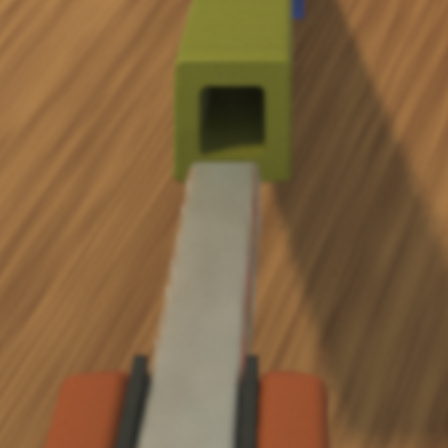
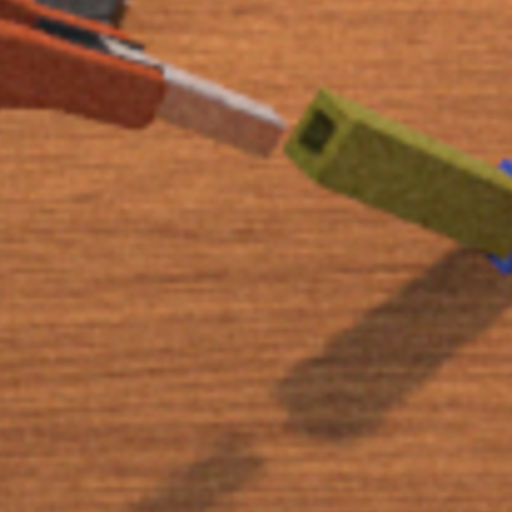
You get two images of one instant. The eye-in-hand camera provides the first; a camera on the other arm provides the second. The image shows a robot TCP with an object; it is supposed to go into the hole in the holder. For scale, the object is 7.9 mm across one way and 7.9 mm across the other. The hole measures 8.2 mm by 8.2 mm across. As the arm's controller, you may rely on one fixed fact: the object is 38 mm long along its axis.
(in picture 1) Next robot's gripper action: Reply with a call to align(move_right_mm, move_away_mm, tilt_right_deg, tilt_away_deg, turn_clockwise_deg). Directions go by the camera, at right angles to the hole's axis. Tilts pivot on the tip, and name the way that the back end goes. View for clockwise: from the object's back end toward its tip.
align(-0.3, -3.6, 0, -1, 0)
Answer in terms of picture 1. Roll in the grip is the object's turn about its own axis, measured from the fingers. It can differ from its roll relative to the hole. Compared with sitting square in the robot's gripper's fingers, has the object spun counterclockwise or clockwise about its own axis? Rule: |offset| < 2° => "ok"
ok
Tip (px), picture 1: [224, 199]
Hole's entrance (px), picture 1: [232, 120]
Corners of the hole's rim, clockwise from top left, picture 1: [199, 85], [265, 85], [265, 156], [198, 156]
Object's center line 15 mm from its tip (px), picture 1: [211, 297]
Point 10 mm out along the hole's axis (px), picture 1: [226, 167]
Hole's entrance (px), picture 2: [316, 134]
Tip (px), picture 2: [267, 133]
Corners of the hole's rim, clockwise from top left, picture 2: [318, 106], [338, 125], [315, 163], [295, 142]
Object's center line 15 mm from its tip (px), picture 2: [202, 107]
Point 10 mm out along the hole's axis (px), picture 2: [276, 116]
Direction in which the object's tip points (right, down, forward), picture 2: [0.69, 0.37, 0.63]
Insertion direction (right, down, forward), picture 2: [0.68, 0.38, 0.63]
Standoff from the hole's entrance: 10 mm
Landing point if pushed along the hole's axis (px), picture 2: [306, 150]
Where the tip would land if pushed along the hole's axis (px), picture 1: [230, 152]
